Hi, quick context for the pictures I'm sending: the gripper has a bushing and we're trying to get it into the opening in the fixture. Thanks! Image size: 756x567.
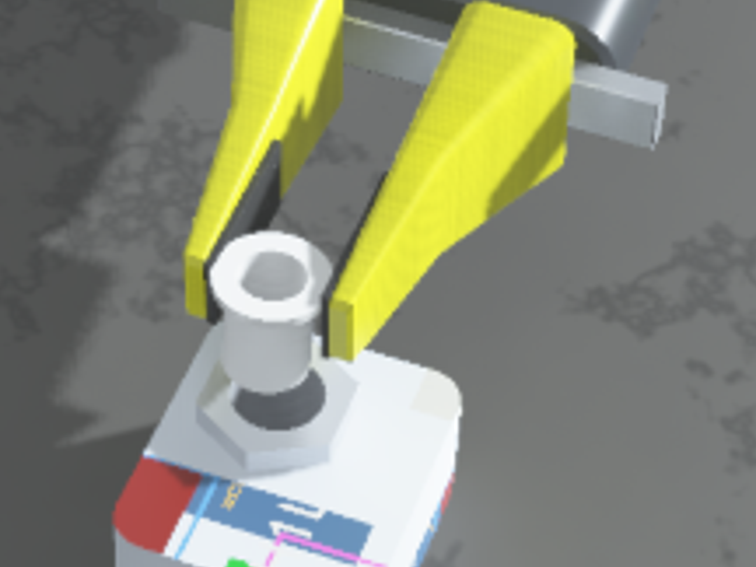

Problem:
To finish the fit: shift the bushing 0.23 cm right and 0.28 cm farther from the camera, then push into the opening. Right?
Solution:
No. Swing the bushing's back end 2.0° left and 2.5° closer to the camera, pivoting on its bottom. Then make that move, and push it straight in.
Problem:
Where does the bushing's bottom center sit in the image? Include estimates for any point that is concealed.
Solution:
(266, 360)
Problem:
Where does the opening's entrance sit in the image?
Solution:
(277, 393)
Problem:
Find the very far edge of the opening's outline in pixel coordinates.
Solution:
(278, 356)
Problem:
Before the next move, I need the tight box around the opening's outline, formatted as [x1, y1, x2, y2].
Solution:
[229, 356, 326, 430]
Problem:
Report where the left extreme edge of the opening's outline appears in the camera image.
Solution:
(229, 392)
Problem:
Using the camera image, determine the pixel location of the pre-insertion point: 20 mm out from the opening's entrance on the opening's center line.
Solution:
(279, 323)
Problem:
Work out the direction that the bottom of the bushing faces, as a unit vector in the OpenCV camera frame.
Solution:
[-0.06, 0.67, 0.74]
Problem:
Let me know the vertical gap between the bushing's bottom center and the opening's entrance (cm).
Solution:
1.27
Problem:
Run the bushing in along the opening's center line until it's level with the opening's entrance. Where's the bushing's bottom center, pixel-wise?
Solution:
(265, 404)
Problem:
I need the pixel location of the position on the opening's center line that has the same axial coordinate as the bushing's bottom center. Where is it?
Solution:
(278, 349)
